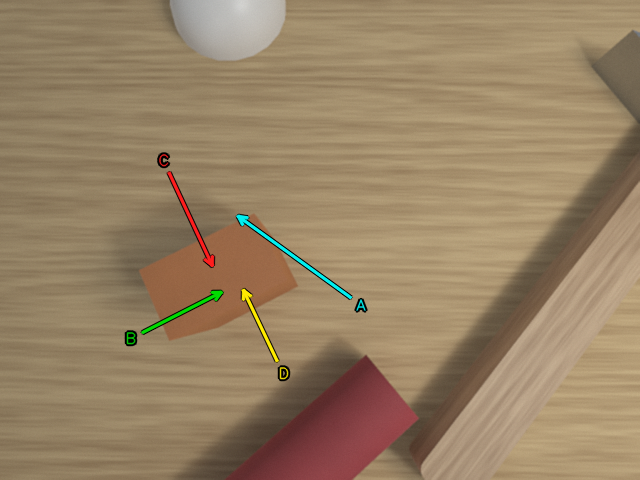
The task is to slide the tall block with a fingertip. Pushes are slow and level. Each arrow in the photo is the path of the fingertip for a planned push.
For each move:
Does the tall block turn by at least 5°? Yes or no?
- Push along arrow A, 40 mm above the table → Yes
